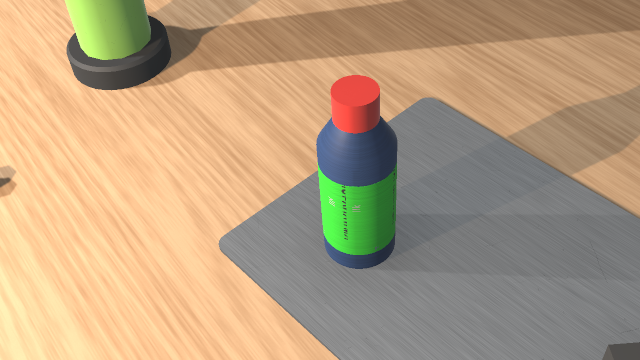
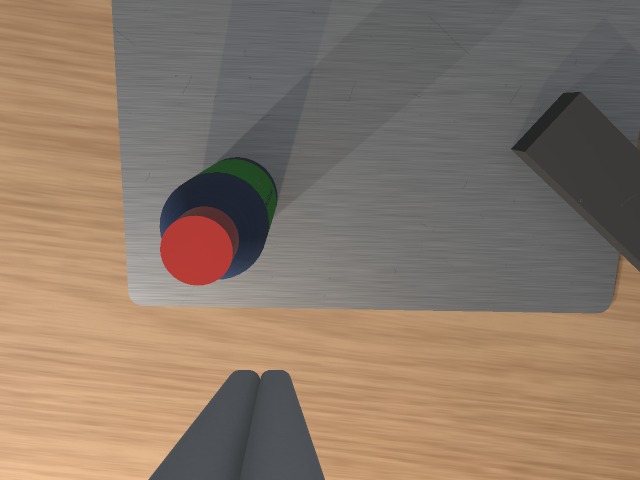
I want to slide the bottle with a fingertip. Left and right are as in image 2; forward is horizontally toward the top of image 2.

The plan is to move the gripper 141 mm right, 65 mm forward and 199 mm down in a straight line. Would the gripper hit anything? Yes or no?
No
